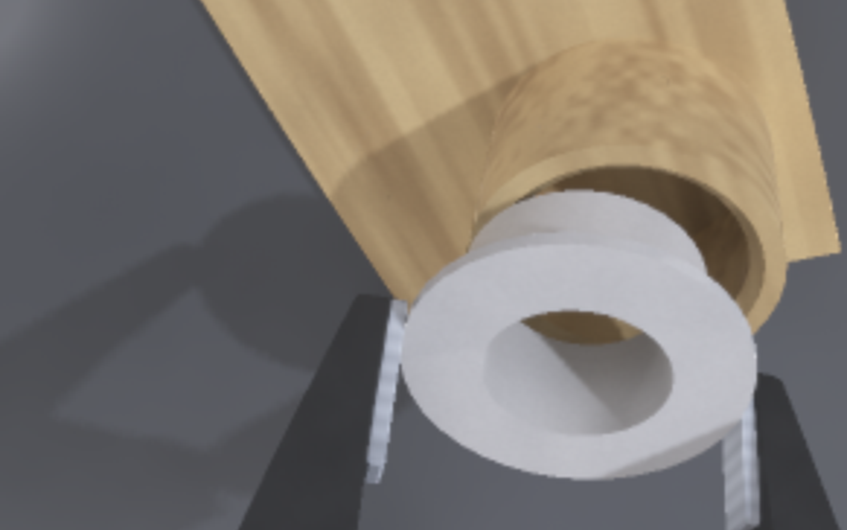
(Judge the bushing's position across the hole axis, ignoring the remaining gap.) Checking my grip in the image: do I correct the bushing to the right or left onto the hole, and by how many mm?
Right, 5.5 mm

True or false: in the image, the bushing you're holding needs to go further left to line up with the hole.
False

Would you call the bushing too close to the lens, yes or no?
No

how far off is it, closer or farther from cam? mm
farther, 1.2 mm

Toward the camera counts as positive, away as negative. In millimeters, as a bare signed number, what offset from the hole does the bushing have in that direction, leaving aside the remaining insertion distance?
-1.2
